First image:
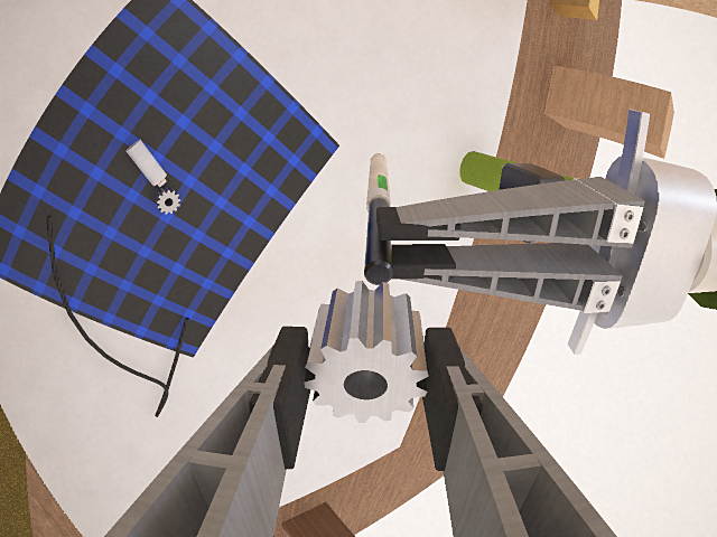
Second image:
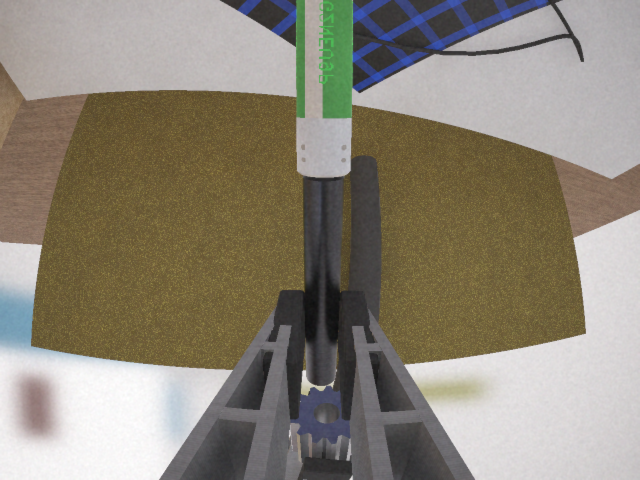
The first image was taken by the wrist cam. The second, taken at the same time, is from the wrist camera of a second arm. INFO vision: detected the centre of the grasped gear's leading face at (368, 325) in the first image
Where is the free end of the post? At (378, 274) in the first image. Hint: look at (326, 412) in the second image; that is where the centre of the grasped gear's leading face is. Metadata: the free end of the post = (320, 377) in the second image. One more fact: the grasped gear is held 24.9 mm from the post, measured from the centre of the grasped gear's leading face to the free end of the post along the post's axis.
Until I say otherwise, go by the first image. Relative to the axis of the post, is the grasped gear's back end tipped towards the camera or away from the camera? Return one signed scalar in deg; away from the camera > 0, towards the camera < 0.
0

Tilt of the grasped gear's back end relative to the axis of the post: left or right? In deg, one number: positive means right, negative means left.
0

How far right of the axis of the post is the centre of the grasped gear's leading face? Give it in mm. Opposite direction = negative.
-3

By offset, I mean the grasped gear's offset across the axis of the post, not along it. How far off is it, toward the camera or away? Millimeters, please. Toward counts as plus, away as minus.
-3 mm

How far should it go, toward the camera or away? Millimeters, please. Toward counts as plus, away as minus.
+3 mm
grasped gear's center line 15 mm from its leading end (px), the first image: (366, 360)
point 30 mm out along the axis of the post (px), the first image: (377, 329)
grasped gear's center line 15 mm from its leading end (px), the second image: (325, 432)
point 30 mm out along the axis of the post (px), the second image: (319, 425)
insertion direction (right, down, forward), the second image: [0.00, -0.91, -0.42]
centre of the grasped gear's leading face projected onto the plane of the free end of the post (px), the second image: (328, 371)
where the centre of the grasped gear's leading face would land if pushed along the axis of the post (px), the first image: (370, 280)

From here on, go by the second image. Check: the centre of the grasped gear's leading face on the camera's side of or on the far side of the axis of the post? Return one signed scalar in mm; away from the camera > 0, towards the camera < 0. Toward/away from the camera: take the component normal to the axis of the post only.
3
